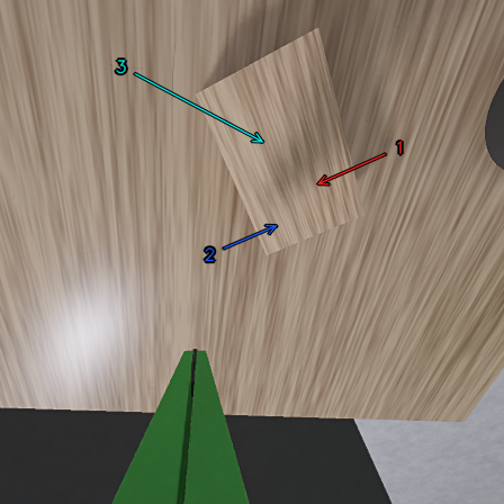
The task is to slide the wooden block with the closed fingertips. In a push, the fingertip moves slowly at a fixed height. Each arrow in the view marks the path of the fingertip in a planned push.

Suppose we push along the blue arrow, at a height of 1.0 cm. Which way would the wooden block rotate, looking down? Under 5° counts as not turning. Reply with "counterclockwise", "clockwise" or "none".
counterclockwise
